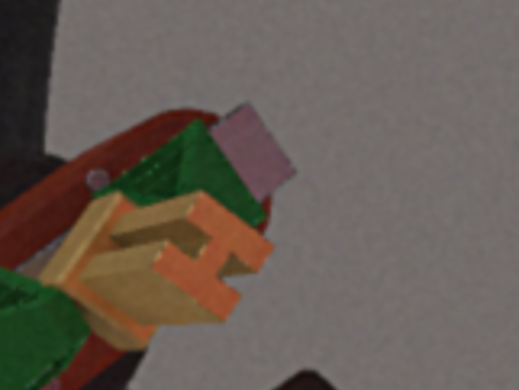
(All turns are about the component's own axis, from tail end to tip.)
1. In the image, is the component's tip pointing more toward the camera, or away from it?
toward
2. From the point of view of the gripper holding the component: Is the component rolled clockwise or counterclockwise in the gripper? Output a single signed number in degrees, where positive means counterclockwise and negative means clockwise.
-19
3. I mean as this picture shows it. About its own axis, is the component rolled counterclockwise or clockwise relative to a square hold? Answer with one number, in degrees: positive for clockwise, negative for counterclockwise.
-19
